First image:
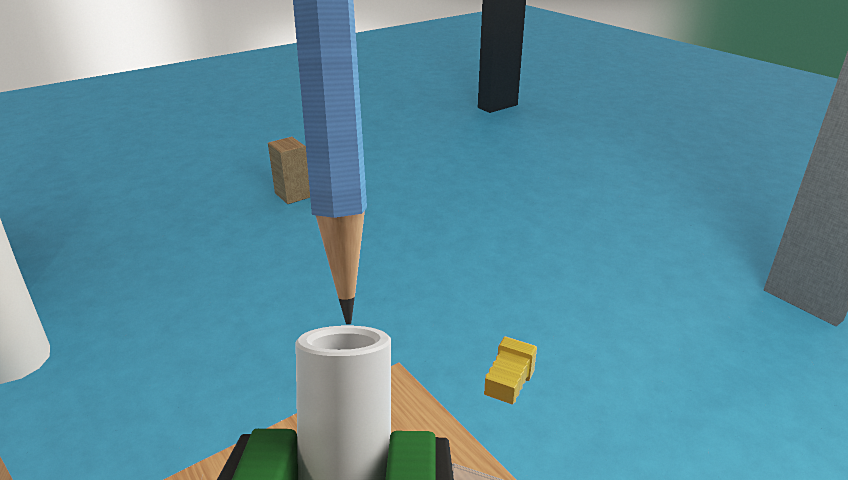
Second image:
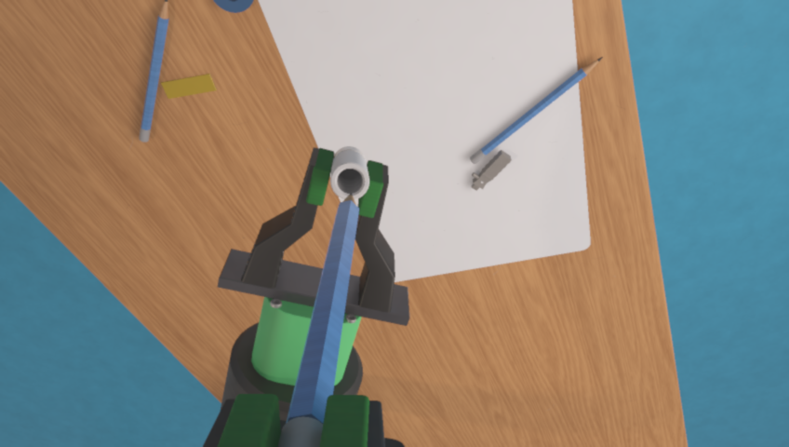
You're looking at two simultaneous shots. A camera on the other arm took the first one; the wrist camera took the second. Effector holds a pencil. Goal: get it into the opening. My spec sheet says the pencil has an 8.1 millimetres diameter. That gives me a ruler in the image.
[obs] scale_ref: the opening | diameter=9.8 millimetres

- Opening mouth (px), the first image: (343, 338)
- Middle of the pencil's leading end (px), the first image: (348, 323)
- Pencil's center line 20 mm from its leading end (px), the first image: (338, 190)
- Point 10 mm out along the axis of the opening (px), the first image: (343, 274)
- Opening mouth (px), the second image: (350, 181)
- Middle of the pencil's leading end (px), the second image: (351, 194)
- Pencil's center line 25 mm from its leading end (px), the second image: (346, 219)
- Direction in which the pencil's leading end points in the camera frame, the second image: [-0.01, -0.38, 0.93]
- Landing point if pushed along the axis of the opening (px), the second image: (350, 191)
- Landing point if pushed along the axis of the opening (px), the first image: (348, 346)
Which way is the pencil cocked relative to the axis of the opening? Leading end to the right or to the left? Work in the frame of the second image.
Right
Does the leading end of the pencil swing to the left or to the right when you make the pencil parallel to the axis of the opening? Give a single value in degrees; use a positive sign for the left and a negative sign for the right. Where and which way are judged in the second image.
4.5
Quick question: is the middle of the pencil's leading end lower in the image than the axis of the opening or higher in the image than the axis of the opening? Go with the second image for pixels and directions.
Lower
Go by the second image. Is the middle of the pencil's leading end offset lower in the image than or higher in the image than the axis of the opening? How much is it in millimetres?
4 mm lower
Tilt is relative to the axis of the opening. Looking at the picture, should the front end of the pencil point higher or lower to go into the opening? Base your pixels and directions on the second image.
lower
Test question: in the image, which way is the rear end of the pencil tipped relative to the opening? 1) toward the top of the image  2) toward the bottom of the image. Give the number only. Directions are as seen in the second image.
2
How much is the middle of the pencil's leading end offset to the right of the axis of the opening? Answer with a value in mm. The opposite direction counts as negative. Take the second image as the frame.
0
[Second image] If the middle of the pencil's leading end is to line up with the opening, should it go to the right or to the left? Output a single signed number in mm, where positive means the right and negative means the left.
0
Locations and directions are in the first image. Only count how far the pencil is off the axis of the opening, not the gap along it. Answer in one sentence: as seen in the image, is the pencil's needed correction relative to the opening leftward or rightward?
Its needed correction is leftward.
